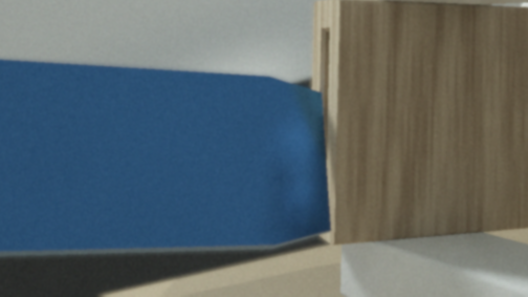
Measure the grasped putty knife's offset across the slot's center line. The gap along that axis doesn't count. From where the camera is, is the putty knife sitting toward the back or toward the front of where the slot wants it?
front
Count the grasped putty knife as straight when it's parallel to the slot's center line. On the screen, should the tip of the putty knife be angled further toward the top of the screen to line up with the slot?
Yes
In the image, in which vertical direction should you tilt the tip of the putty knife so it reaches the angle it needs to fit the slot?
Up
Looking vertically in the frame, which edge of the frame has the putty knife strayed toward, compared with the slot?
The bottom edge
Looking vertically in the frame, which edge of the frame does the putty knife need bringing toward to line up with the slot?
The top edge
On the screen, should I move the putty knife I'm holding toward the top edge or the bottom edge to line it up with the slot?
top
